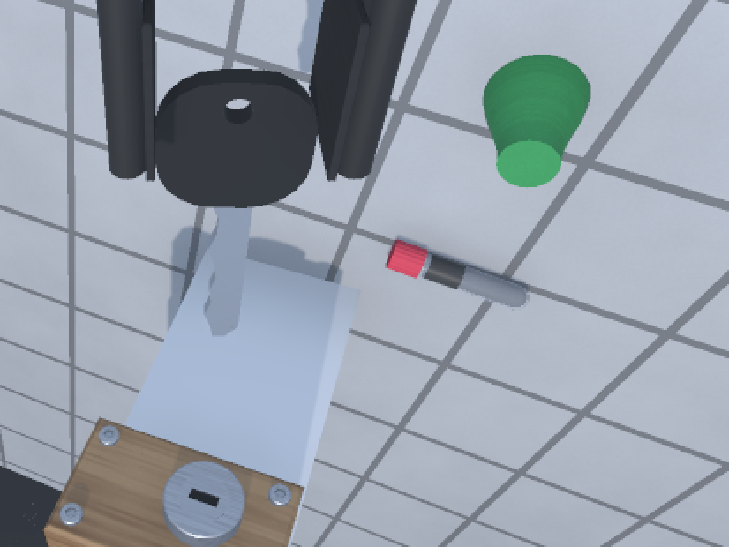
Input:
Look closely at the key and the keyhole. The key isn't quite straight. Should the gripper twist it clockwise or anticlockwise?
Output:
clockwise
